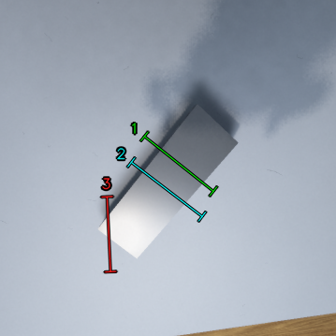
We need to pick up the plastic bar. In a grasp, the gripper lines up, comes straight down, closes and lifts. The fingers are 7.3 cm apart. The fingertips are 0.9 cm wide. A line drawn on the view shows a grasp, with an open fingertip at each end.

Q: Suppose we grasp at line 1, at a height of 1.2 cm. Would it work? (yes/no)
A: yes
